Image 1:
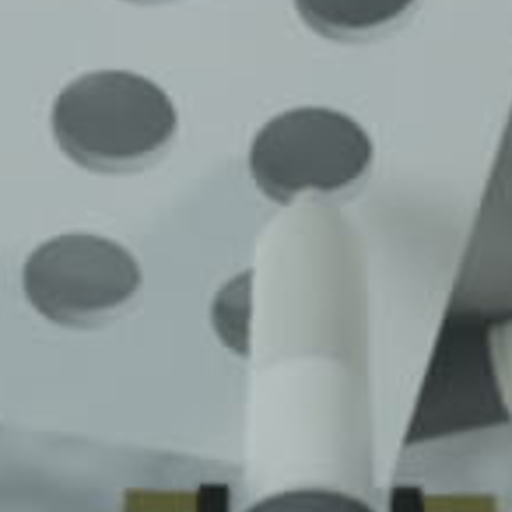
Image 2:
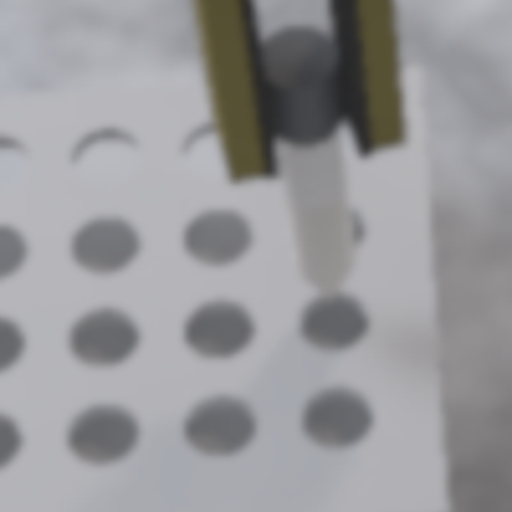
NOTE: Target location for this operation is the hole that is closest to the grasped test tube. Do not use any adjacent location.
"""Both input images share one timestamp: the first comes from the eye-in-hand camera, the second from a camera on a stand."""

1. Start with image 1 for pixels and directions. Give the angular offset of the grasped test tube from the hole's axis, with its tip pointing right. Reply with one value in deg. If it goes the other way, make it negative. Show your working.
Tip at [311, 198]
30 mm back along its center line: [310, 424]
If it were straight, that would be at [311, 424]
The difference has a component of 1.5 px left
At about 13.29 px/mm, that's 1.5 / 13.29 = 0.1 mm
Its rear end leans asin(0.1 / 30) = 0° that way
Final answer: 0
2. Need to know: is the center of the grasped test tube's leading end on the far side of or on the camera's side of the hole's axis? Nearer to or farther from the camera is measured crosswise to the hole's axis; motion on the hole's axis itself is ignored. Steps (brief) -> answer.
Image 1: tip at [311, 198], hole at [311, 160]
Image 2: tip at [329, 292], hole at [334, 321]
Let g be the gap along the axis, d the offset away from image 1's camera, and s the offset to the right in image 1
s ≈ 0.0 mm
In image 1 it looks 3.3 mm out along the axis: 0.55 g + 0.83 d = 3.3
In image 2 it looks 4.5 mm out along the axis: 0.58 g - 0.81 d + 0.12 s = 4.5
Solving: g = 6.9 mm, d = -0.6 mm
Final answer: camera's side
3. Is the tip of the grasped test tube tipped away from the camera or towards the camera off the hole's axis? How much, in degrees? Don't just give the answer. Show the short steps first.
If it were straight, the grasped test tube would be seen about 35° from end-on
It's seen about 35° from end-on
Its rear end leans 35 - 35 = 0°
Final answer: 0°
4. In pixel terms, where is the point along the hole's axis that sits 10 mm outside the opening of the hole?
[311, 225]
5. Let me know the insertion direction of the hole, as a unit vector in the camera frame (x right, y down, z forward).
[0.02, -0.60, 0.80]
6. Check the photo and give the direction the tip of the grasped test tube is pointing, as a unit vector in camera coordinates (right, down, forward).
[0.02, -0.60, 0.80]
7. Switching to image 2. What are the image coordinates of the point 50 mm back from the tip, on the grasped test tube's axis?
[301, 87]
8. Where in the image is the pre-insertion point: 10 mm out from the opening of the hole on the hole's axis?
[329, 284]
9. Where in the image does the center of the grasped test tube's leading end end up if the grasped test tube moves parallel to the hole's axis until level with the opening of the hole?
[333, 318]
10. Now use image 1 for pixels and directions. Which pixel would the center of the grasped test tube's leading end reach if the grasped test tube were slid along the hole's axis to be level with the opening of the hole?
[311, 153]
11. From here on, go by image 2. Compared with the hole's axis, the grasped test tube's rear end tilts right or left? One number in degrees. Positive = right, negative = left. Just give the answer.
0
